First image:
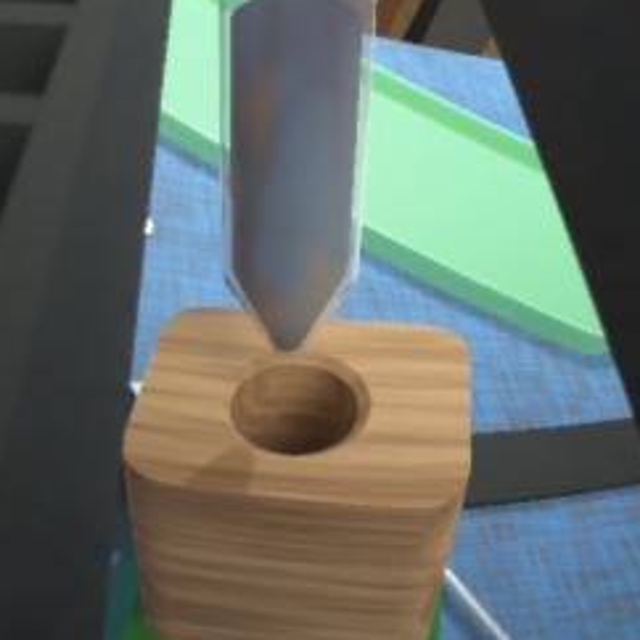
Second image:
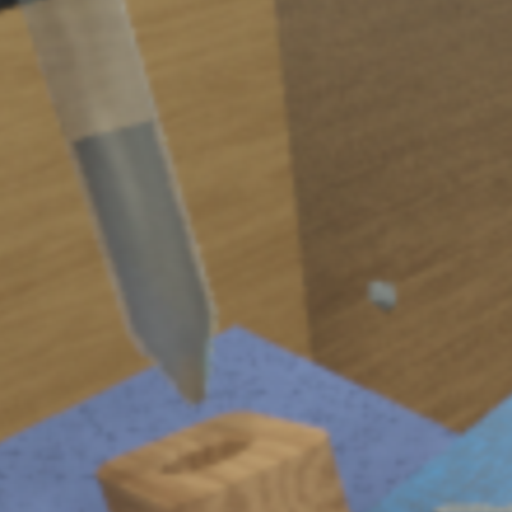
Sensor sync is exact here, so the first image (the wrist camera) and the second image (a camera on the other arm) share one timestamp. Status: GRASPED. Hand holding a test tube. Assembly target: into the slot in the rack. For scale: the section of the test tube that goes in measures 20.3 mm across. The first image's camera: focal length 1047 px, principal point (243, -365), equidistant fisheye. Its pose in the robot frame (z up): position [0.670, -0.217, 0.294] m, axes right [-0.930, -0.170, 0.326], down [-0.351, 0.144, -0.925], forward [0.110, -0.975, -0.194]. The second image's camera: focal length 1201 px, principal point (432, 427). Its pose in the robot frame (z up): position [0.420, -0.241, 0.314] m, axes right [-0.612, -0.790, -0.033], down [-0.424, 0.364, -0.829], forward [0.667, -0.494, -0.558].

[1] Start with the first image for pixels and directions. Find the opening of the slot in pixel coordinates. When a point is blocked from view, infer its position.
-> (294, 401)
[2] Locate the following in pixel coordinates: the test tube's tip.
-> (287, 345)
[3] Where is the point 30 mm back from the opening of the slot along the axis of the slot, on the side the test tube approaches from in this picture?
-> (300, 277)
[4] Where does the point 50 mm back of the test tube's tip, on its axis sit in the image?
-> (294, 96)
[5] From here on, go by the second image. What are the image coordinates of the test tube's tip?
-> (197, 401)
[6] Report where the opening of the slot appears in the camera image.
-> (204, 452)
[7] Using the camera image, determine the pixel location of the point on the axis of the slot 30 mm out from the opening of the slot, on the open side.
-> (164, 327)
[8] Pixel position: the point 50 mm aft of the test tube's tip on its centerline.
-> (129, 185)
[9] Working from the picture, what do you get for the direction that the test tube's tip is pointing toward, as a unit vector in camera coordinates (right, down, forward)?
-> [0.23, 0.92, 0.31]
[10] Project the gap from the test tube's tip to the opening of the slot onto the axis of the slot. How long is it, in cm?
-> 1.1 cm
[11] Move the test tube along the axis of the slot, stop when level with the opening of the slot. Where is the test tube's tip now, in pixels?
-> (211, 446)
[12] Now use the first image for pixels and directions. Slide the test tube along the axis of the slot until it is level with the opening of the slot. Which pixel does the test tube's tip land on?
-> (285, 388)
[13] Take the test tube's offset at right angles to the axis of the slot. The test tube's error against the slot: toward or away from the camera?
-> Away
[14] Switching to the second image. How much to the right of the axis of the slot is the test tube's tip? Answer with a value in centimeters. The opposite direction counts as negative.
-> +0.2
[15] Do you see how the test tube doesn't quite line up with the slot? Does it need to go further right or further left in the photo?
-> It needs to go further left.
